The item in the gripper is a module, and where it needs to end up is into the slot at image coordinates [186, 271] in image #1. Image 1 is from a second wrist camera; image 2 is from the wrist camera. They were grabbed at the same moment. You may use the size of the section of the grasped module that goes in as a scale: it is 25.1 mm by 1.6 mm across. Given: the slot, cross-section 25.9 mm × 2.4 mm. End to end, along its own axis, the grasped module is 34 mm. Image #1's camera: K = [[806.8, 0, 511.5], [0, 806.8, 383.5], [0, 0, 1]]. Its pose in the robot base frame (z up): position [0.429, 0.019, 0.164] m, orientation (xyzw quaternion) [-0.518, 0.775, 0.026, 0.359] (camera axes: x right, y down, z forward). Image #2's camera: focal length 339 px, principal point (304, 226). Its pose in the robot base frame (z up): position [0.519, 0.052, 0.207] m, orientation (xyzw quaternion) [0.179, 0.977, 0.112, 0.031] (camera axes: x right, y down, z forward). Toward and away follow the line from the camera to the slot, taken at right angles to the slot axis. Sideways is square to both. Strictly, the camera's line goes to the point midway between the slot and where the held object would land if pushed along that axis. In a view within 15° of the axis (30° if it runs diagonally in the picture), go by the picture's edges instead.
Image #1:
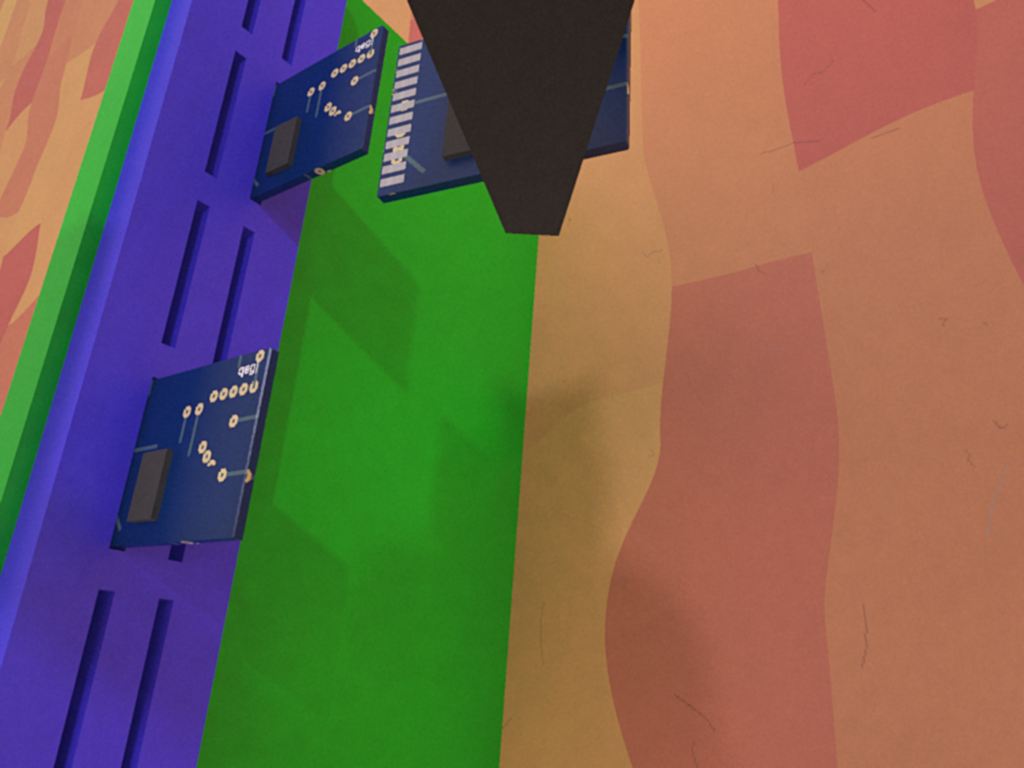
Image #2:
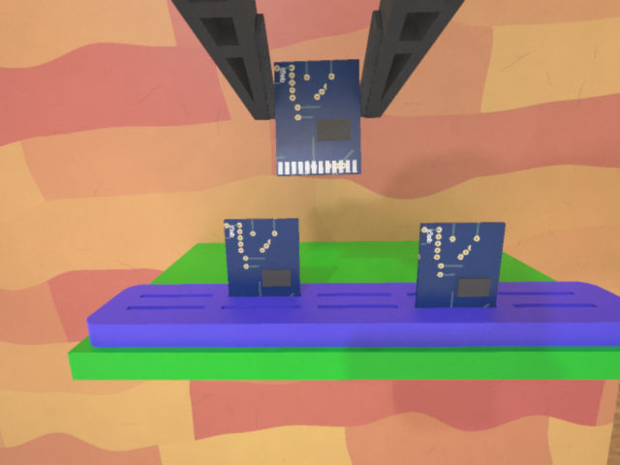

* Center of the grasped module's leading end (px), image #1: (390, 122)
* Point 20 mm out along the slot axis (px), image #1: (265, 240)
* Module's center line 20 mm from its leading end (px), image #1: (525, 86)
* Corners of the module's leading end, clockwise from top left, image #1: (398, 46), (404, 54), (382, 203), (375, 197)
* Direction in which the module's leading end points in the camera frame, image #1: [-0.91, 0.09, 0.40]
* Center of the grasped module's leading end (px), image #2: (319, 175)
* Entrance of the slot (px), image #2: (357, 306)
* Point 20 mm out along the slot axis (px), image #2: (358, 247)
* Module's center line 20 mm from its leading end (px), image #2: (317, 107)
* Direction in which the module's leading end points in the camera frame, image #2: [0.03, 1.00, 0.03]
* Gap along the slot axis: 42.6 mm
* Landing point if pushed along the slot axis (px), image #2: (319, 305)
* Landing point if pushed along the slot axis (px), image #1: (205, 208)
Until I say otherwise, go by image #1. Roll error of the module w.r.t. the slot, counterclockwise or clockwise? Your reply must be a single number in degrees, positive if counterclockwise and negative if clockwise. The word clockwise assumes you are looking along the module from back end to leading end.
0
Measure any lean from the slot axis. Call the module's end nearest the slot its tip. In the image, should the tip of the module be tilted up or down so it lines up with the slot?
down
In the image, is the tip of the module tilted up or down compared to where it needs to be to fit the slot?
up
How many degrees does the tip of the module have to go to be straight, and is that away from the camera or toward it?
8°, away from the camera
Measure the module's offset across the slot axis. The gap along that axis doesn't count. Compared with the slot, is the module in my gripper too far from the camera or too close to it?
It's too far from the camera.
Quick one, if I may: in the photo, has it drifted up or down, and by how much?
Up, 7.8 mm
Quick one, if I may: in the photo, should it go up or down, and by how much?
Down, 7.8 mm
